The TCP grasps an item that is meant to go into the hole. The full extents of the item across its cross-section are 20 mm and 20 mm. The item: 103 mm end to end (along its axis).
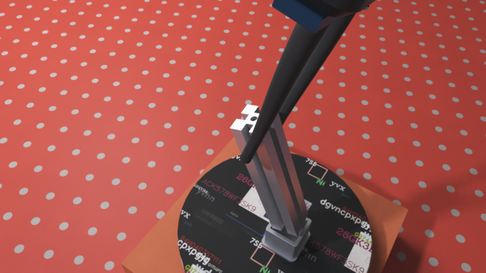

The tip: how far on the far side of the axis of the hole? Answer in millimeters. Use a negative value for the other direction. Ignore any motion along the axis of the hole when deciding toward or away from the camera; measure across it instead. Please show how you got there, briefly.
Tip at (290, 220), hole at (289, 224)
Gap along the axis ≈ 5.8 mm
Pushed straight in, it lands at (289, 224)
Its miss has a component of 0.1 px closer to the camera
Scale that way ≈ 1.2 px/mm
Offset = 0.1 / 1.2 = 0.1 mm
So: -0.1
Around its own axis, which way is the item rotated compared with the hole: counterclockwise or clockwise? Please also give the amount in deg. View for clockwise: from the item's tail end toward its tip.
3 degrees counterclockwise
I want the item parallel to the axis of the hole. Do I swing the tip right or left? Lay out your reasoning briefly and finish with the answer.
Tip at (290, 220)
50 mm back along its center line: (274, 177)
If it were straight, that would be at (299, 181)
The difference has a component of 24.6 px left
At about 1.58 px/mm, that's 24.6 / 1.58 = 15.6 mm
Its tail end leans asin(15.6 / 50) = 18° that way, so its tip points right
So: Left
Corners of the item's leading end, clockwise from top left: (284, 206), (308, 213), (297, 236), (272, 227)
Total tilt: 18 degrees
